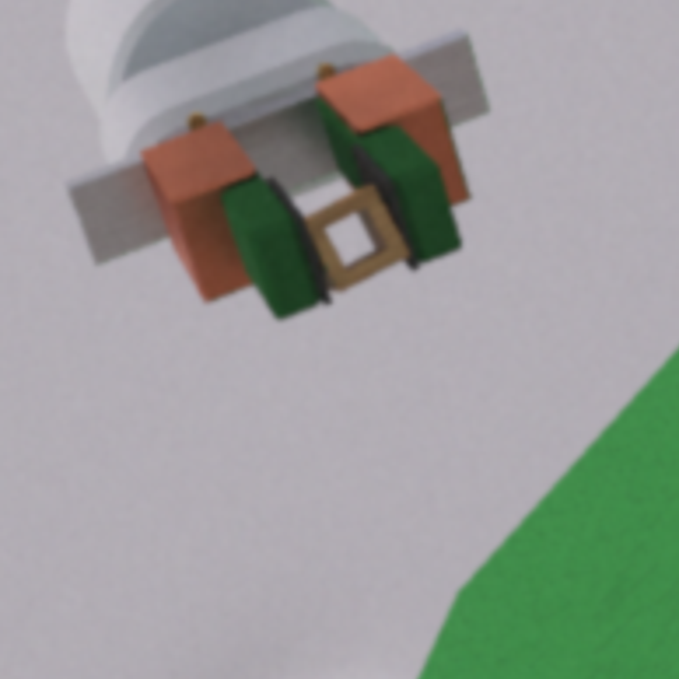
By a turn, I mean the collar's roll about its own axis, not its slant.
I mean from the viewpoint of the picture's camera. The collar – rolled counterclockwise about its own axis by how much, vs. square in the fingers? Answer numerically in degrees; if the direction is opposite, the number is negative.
6
